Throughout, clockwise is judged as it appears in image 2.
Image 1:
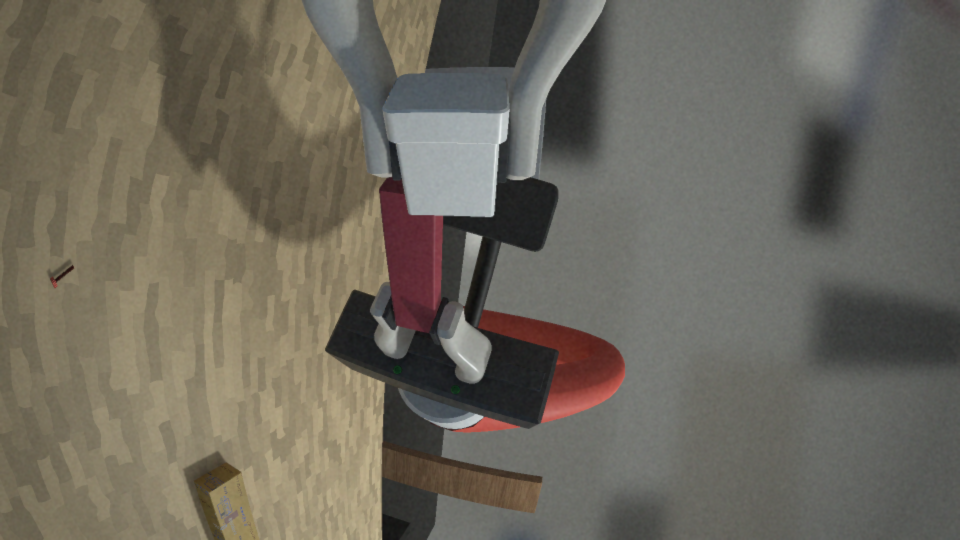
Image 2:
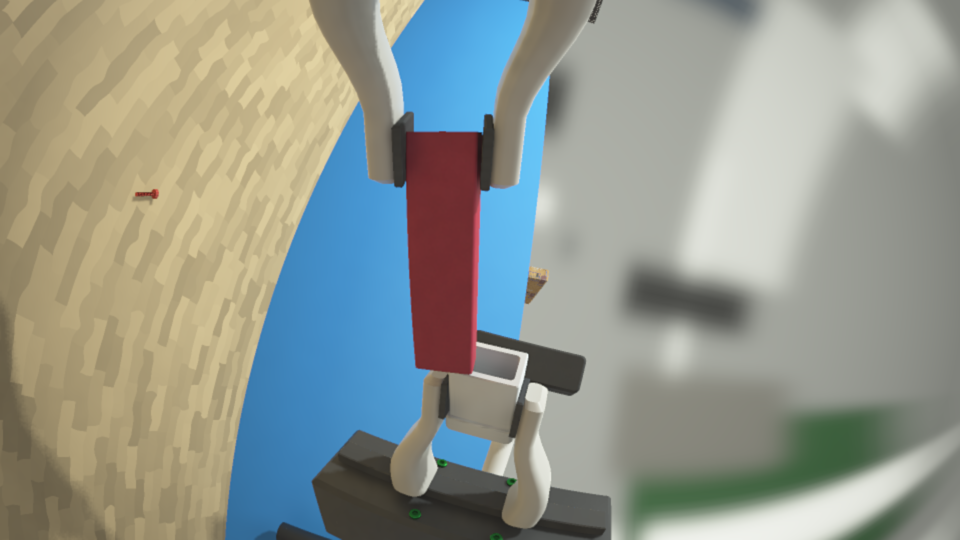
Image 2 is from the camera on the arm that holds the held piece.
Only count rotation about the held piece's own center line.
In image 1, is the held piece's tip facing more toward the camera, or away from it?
Toward

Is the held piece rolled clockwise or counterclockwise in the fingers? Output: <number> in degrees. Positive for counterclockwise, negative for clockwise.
-7

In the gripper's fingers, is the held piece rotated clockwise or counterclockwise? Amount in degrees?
Clockwise, 7 degrees
